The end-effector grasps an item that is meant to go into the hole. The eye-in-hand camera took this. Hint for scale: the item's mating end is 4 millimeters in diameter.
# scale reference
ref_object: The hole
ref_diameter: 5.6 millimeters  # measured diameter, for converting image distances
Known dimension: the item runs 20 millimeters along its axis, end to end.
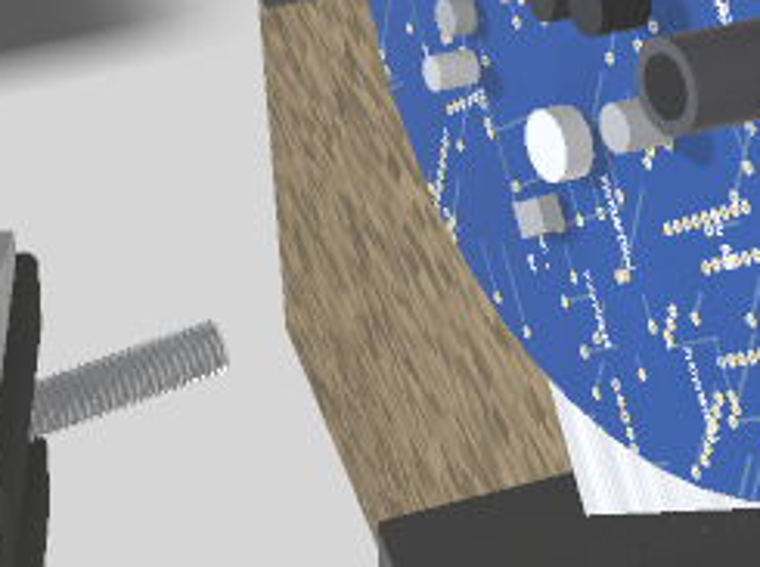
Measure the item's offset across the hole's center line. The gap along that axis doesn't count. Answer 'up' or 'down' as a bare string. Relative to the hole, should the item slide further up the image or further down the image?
up
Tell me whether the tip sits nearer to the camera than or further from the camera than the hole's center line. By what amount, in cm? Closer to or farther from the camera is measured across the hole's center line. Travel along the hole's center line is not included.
further, 0.35 cm
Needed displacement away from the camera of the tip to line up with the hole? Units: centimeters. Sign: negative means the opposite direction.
-0.35
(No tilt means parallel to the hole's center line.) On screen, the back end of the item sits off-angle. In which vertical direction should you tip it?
Up
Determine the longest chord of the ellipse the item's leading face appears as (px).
57 px
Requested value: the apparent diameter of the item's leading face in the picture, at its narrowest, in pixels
16 px
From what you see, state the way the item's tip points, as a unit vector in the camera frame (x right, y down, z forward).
[0.92, -0.24, 0.33]
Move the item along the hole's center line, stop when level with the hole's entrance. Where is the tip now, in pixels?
(678, 236)
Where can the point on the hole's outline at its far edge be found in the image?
(646, 92)
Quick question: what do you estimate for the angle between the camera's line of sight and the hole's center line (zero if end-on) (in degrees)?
56°
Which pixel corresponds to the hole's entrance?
(665, 87)
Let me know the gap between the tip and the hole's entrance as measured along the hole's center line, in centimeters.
4.01 cm
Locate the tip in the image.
(218, 344)
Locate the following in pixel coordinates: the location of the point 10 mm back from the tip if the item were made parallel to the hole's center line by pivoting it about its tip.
(88, 375)
